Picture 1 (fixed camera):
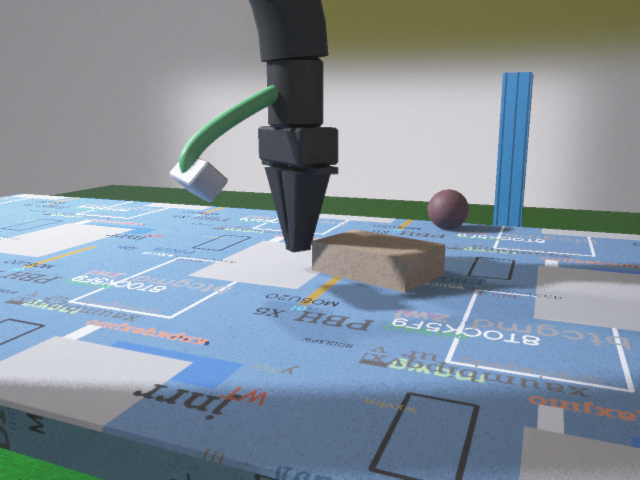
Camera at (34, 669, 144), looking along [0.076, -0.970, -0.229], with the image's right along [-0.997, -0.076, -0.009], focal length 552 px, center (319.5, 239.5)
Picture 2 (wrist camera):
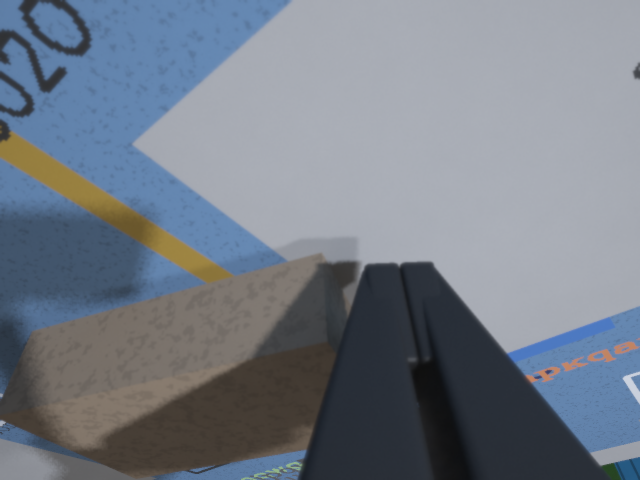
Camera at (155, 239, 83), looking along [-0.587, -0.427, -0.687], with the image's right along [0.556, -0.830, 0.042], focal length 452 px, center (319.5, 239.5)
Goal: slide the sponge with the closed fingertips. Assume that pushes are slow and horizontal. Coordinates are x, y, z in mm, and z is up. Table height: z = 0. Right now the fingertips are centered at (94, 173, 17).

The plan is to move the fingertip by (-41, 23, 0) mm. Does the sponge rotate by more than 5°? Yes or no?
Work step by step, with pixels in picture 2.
The push goes from (394, 287) to (232, 339).
In picture 2, it goes mostly left.
The center of mass is at (214, 383). Projected to the push's height, it's at (213, 392).
The push's line passes above the center of mass.
Pushing left, above the center of mass, turns it counterclockwise.
Answer: Yes

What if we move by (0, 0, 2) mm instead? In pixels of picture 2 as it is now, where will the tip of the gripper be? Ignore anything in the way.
(395, 294)

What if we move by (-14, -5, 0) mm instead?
(375, 320)
